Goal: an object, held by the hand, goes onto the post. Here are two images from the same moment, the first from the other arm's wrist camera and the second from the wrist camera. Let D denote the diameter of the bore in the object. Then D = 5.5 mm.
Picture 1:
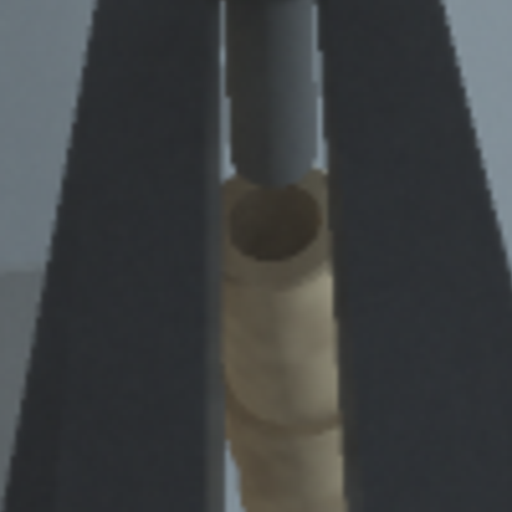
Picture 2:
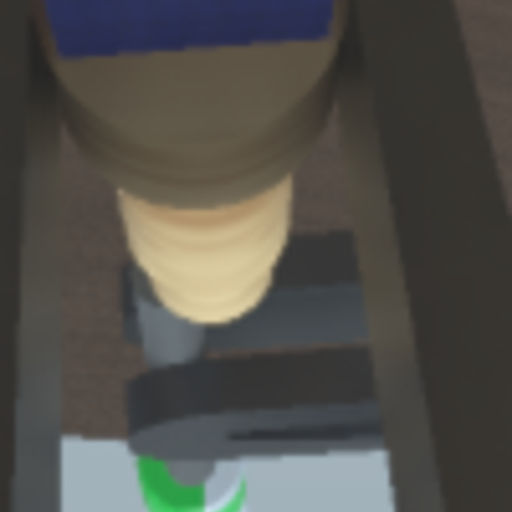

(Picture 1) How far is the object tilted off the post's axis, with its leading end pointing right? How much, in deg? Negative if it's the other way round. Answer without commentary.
-5
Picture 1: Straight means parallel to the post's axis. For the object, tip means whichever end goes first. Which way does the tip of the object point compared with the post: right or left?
Left
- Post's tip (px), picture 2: (165, 273)
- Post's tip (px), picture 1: (273, 152)
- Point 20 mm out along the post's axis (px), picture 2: (153, 179)
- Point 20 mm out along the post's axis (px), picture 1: (279, 353)
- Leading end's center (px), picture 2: (210, 260)
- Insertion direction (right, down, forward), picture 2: [-0.02, 0.48, 0.88]
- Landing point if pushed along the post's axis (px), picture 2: (211, 268)
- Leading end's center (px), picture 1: (274, 221)
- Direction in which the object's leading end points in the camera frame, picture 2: [-0.03, 0.40, 0.92]
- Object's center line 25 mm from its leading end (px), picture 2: (203, 169)
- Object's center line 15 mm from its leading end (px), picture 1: (301, 370)
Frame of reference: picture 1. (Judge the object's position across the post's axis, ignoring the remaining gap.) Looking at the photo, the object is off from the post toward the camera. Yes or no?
Yes
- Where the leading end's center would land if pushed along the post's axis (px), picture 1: (273, 198)
